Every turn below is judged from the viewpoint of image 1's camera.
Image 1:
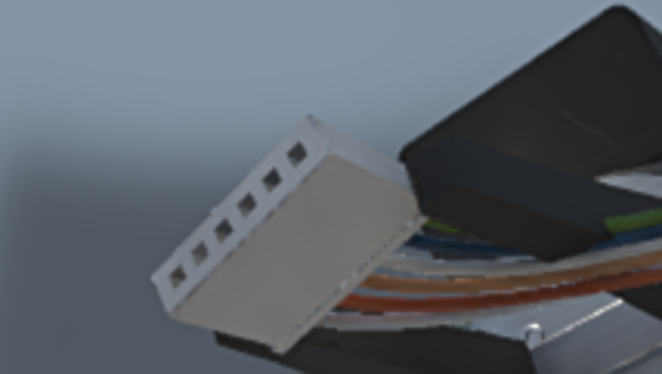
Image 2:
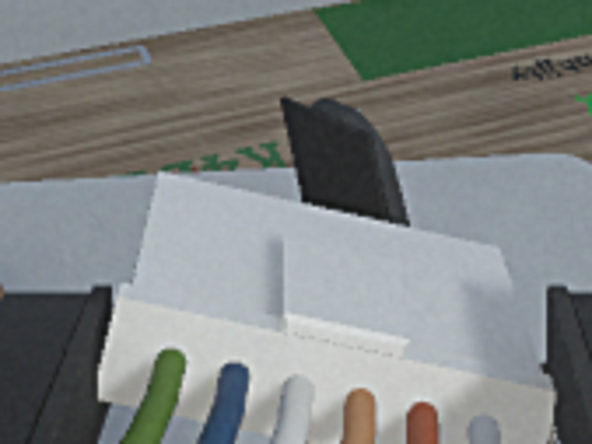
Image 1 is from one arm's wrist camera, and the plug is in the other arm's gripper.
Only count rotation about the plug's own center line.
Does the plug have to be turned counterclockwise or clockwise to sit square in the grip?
clockwise

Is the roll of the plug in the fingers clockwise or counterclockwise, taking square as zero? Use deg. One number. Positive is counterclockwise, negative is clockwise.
15

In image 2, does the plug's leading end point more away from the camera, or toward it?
away
